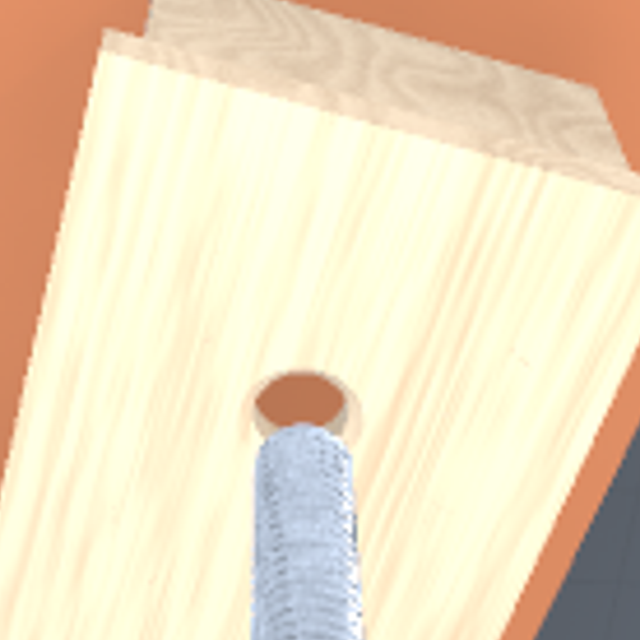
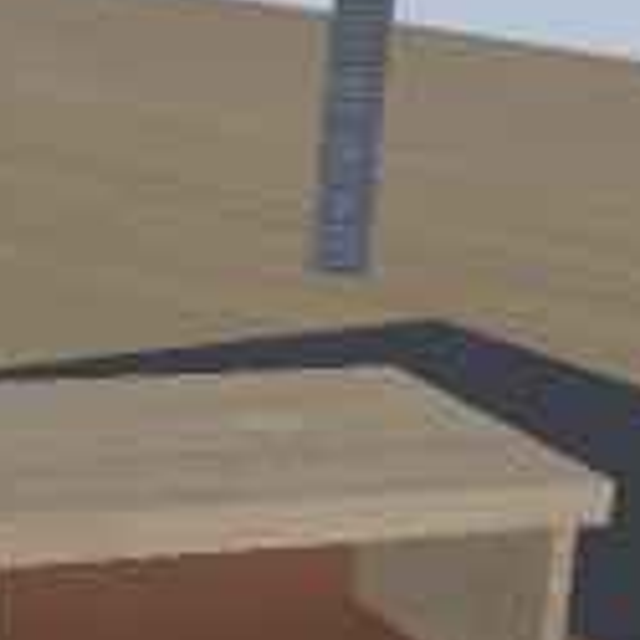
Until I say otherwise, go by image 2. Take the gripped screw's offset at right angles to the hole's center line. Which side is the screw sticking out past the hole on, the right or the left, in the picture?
right
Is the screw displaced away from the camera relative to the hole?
Yes
